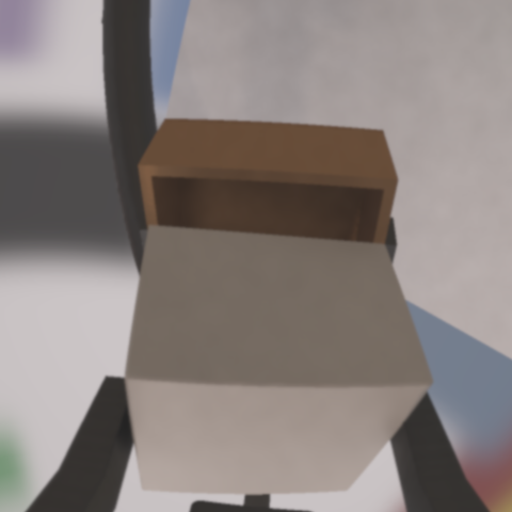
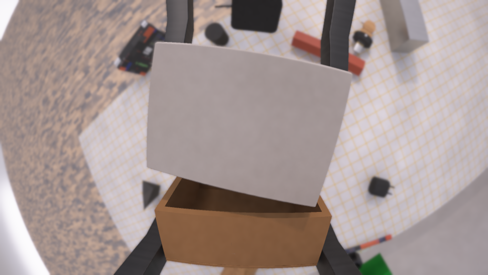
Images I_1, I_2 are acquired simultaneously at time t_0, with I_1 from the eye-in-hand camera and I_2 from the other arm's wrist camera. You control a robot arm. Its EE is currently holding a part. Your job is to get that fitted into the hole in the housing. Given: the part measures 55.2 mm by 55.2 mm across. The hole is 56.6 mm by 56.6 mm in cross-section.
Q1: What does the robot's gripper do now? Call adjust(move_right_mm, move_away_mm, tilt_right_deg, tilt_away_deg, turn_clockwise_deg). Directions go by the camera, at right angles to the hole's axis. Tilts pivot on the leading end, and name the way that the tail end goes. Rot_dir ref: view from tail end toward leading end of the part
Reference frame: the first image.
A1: adjust(1.3, -5.8, -8, 0, -8)

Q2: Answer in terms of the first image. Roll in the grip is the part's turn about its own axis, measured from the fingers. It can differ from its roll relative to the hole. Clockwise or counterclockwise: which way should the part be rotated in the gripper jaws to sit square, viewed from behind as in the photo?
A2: Counterclockwise
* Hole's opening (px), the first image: [263, 269]
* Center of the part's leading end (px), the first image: [254, 313]
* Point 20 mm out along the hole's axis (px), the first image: [258, 324]
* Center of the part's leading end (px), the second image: [241, 158]
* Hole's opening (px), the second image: [244, 176]
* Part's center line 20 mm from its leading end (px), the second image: [249, 111]
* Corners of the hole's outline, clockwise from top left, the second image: [197, 153], [292, 156], [322, 211], [164, 206]
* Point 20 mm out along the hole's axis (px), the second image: [245, 134]
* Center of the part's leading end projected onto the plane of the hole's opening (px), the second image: [240, 182]
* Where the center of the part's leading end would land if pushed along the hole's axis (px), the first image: [257, 283]

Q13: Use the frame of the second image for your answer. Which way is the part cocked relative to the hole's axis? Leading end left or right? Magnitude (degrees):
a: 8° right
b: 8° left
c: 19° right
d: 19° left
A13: b

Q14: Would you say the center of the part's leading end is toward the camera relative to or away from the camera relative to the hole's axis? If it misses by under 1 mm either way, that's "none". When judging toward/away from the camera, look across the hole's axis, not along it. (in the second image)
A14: Toward
